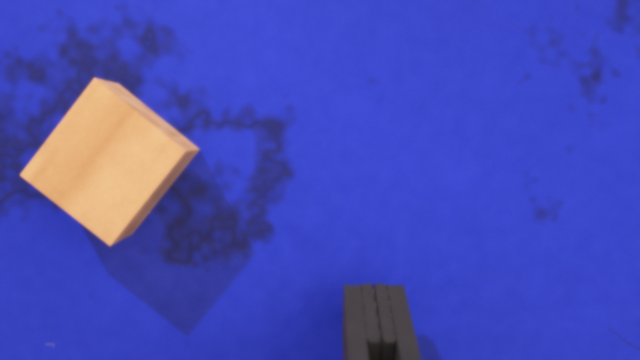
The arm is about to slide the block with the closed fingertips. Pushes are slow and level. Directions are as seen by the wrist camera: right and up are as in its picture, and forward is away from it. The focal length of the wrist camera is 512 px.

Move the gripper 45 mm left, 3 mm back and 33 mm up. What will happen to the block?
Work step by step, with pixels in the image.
The push goes from [371, 310] to [133, 139].
In the image, it goes mostly left.
The center of mass is at [114, 161].
The push's line passes above the center of mass.
Pushing left, above the center of mass, turns it counterclockwise.
Answer: It slides, and turns counterclockwise by about 40° (seen from above).

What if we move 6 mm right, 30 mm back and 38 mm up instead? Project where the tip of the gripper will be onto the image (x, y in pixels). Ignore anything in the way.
[441, 90]

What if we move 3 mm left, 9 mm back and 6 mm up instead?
[358, 290]
